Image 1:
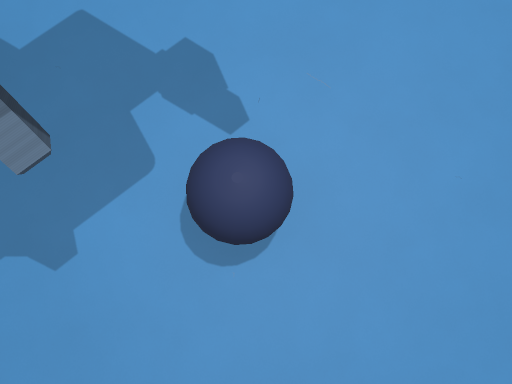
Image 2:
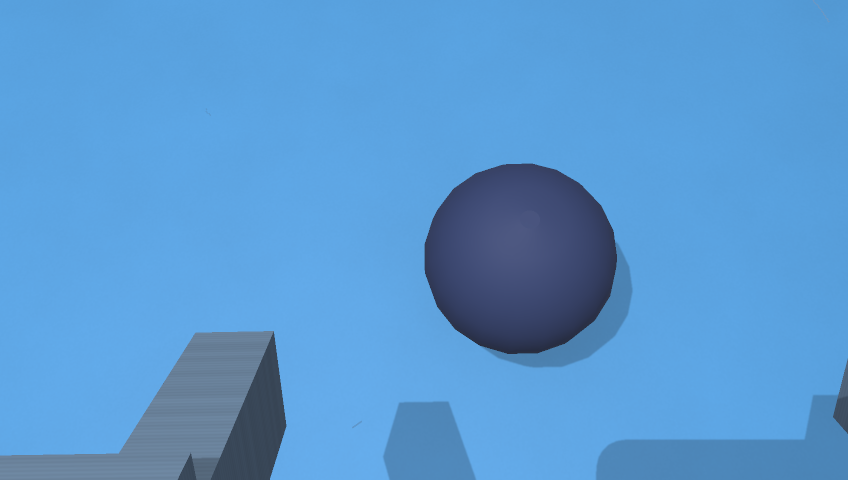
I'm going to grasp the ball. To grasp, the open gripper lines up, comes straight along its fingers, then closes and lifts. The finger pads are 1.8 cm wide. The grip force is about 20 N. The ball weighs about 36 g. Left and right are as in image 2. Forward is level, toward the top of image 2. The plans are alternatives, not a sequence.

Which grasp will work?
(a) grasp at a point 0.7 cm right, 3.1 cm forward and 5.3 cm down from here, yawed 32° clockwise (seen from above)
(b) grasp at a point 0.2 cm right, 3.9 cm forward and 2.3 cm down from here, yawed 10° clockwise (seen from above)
(a)

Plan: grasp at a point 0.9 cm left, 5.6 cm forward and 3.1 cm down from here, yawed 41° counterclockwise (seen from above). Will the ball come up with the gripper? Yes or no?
No

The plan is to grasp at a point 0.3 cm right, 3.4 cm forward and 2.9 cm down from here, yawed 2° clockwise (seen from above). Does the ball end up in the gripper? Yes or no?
No

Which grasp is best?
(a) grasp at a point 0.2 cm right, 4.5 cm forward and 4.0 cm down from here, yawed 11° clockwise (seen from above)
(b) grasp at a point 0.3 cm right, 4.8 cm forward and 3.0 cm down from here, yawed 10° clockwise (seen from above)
(a)

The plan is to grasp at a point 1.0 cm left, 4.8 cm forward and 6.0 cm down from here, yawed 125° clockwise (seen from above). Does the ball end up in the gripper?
Yes.

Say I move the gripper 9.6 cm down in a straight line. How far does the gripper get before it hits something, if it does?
About 7.3 cm
